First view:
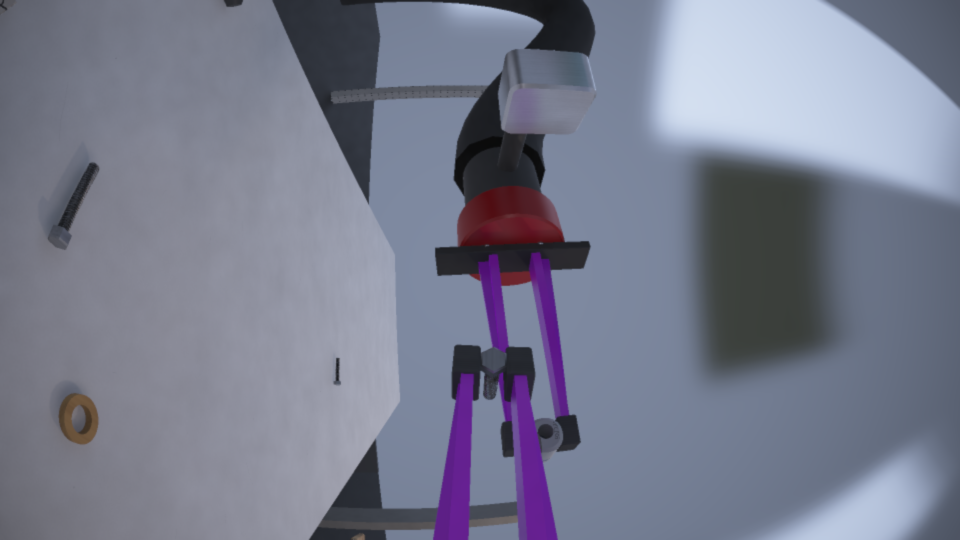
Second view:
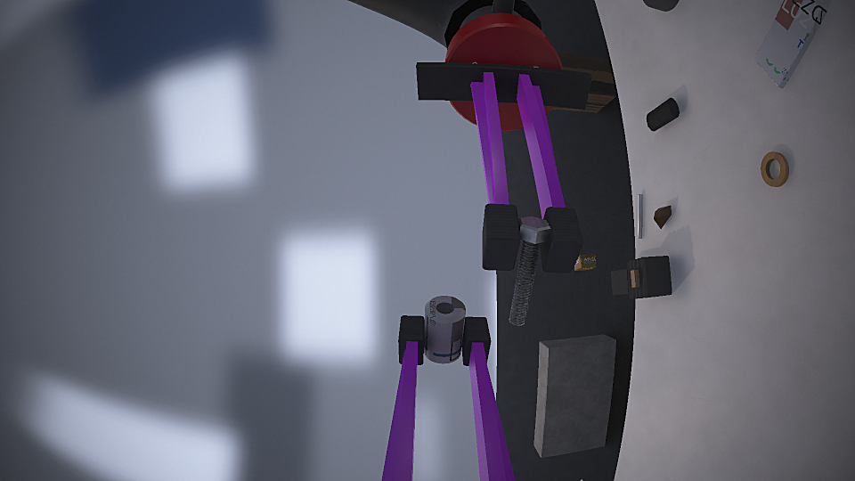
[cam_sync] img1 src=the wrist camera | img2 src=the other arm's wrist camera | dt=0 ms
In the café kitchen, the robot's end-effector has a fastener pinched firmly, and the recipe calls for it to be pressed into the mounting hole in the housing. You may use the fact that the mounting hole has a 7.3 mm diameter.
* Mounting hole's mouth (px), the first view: (545,431)
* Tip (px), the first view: (489,394)
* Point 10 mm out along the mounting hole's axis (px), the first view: (549,424)
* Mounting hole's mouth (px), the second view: (445,308)
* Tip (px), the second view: (516,321)
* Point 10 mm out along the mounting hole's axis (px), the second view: (446,287)
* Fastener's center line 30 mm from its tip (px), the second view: (531,244)
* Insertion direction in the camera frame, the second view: [-0.03, 0.88, 0.48]
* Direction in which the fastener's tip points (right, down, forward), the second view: [-0.02, 0.90, 0.44]
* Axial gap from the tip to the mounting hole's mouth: 8.5 mm
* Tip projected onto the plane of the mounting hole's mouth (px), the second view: (512,338)
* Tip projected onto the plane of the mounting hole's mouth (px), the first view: (489,400)

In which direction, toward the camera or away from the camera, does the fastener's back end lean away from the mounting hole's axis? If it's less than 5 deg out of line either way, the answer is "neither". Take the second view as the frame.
neither

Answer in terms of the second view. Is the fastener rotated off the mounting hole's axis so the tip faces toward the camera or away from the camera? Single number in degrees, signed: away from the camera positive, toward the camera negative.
-2

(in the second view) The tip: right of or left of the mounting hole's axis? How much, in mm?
Right, 27.3 mm

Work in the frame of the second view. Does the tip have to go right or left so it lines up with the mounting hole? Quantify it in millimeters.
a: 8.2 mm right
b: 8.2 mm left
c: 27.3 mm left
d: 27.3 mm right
c

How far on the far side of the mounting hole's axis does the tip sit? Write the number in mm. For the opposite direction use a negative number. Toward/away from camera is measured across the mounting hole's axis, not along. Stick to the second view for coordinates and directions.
-12.2

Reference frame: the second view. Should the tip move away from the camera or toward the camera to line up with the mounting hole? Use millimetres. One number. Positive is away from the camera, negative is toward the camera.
12.2

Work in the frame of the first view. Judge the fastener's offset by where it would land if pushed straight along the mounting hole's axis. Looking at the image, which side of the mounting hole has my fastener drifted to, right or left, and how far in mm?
Left, 28.9 mm

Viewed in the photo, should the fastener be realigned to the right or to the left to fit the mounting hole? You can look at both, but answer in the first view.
Right
